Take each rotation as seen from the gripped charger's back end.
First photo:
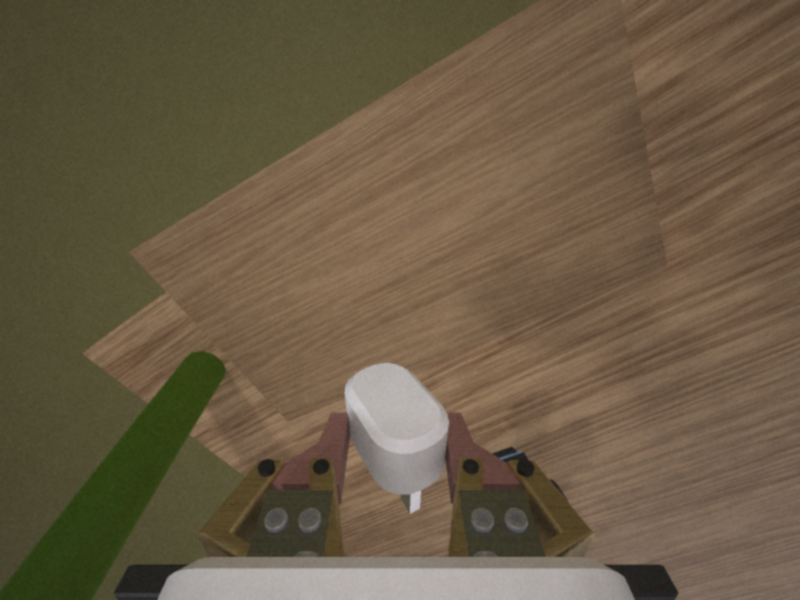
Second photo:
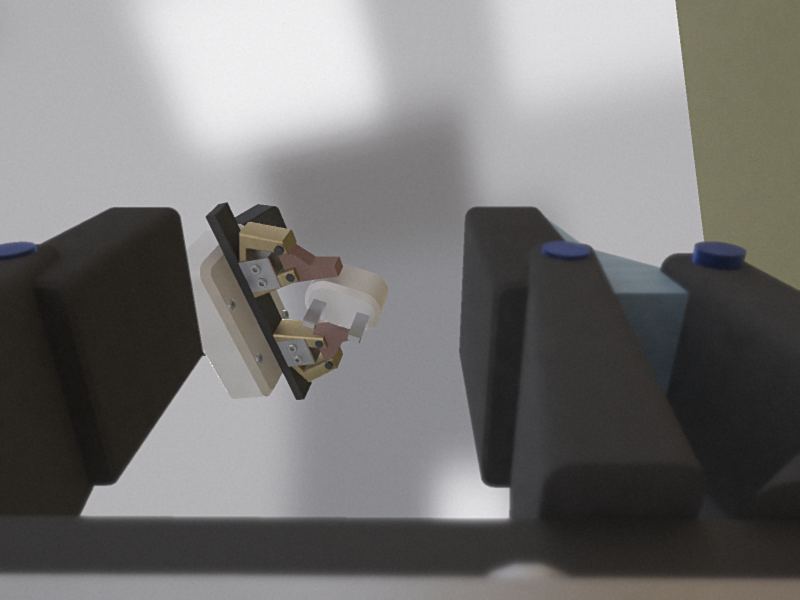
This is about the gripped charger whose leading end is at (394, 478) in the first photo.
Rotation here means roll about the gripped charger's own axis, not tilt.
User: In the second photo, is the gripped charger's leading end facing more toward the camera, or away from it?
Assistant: toward
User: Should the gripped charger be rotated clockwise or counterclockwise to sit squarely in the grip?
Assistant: clockwise
